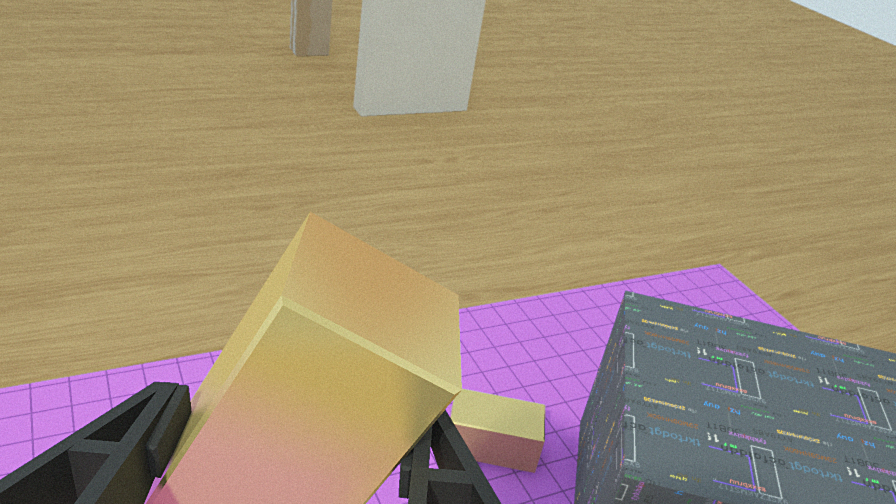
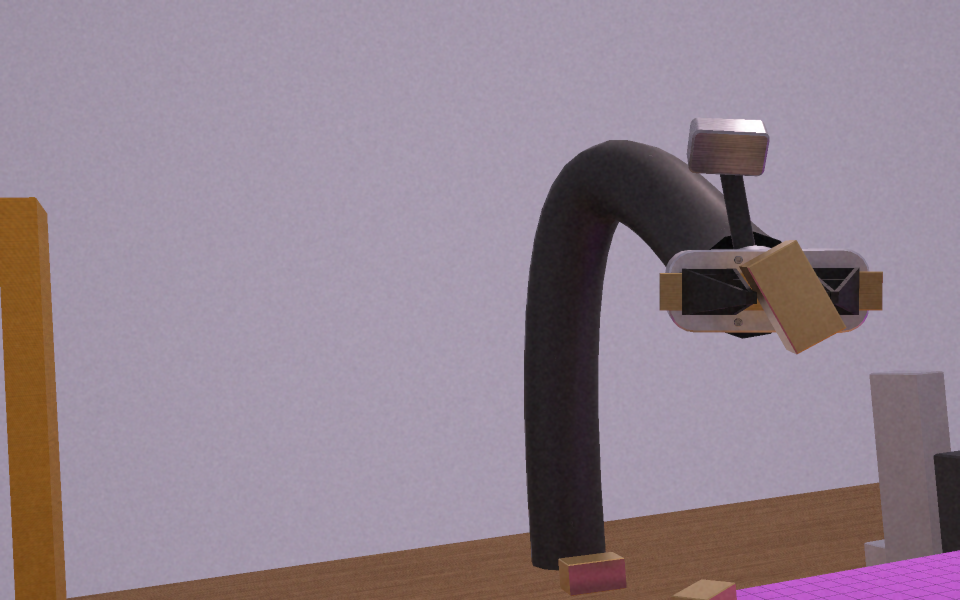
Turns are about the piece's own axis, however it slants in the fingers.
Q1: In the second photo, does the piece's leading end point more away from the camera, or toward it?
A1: Toward
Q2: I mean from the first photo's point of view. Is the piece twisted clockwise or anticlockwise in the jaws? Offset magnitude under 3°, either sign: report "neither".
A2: Clockwise
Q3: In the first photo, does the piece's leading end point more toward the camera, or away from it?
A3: Away
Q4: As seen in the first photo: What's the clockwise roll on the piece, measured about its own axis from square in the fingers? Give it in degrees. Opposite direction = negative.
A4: +29.2
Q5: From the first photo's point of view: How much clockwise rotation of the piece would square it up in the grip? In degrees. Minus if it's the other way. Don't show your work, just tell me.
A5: -29.2
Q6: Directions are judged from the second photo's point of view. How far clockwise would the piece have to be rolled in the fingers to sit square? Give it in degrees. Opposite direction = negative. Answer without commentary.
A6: +29.2
